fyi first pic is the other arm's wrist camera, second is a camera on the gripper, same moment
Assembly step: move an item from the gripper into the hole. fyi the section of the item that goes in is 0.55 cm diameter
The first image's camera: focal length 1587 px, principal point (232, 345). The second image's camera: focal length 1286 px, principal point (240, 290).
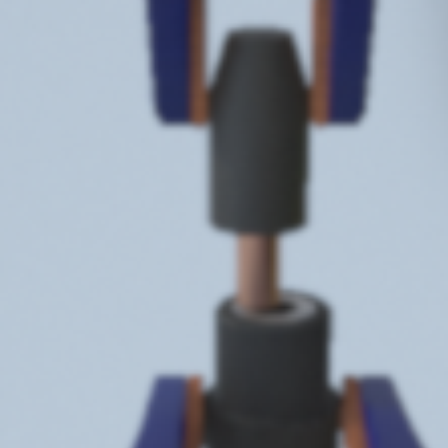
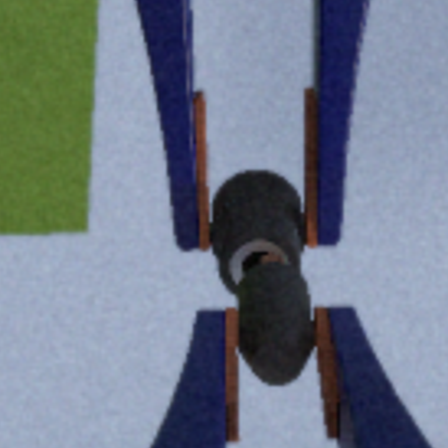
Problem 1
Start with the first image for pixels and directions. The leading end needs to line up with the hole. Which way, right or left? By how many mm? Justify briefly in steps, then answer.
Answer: Leading end at (258, 306), hole at (273, 307)
Gap along the axis ≈ 0.2 mm
Pushed straight in, it lands at (258, 307)
Its miss has a component of 15.5 px left
Scale that way ≈ 8.0 px/mm
Offset = 15.5 / 8.0 = 1.9 mm
Answer: Right, 1.9 mm

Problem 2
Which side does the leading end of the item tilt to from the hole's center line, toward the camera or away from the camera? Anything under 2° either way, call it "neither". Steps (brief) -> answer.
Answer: If it were straight, the item would be seen about 70° from end-on
It's seen about 70° from end-on
Its back end leans 70 - 70 = 0°
Answer: neither
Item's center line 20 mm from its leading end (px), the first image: (259, 149)
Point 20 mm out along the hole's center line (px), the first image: (275, 150)
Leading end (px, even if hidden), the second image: (270, 265)
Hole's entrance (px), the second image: (259, 267)
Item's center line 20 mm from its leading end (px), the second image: (274, 320)
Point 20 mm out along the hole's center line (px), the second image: (262, 321)
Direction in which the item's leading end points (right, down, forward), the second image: [-0.01, -0.46, 0.89]
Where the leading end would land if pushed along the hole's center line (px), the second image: (270, 265)
